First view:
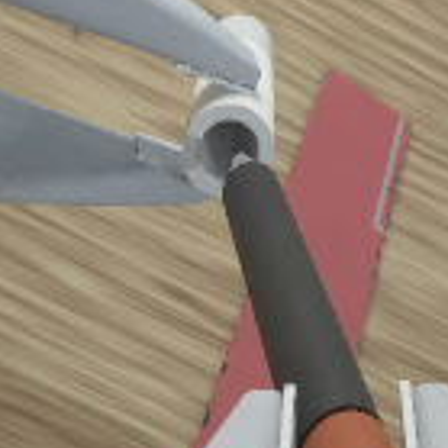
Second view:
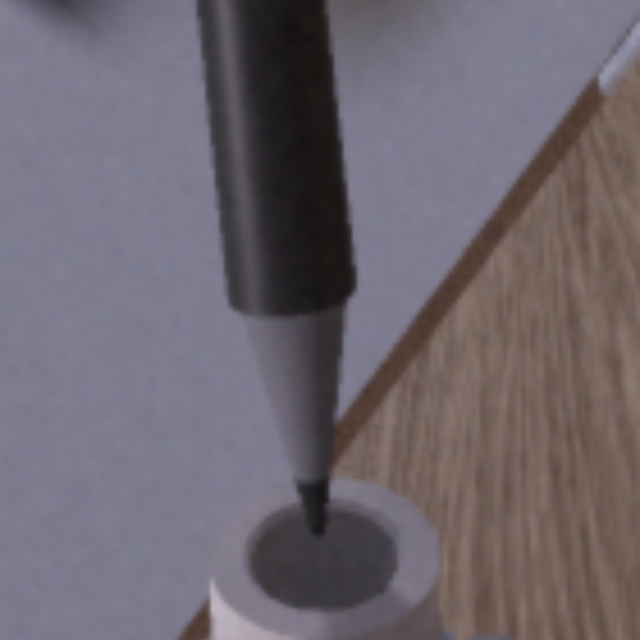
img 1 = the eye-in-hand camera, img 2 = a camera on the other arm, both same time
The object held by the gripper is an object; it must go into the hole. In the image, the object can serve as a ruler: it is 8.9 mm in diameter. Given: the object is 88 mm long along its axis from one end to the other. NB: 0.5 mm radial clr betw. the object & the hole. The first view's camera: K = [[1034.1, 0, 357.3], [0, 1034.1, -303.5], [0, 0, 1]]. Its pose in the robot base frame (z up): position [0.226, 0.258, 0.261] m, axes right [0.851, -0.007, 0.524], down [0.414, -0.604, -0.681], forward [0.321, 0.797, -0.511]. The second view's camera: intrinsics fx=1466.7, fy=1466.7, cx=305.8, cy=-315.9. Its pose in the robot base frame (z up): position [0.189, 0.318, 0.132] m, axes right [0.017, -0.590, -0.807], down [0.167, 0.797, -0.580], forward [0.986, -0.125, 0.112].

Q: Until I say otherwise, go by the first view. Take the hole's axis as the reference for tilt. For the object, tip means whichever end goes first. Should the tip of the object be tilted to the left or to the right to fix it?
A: The tip should be tilted to the right.
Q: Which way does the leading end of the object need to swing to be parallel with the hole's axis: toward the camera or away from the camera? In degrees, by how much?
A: toward, 1.2°
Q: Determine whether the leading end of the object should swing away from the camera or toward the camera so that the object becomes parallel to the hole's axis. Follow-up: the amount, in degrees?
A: toward, 1.2°
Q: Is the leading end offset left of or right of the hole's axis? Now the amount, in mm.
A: right, 2 mm
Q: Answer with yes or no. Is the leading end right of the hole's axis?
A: yes
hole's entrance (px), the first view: (227, 151)
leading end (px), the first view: (237, 153)
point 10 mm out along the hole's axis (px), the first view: (225, 174)
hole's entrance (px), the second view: (324, 551)
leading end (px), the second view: (318, 532)
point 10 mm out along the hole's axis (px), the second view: (318, 410)
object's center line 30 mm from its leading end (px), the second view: (270, 88)
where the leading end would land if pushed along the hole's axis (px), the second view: (318, 535)
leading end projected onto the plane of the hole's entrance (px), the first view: (237, 152)
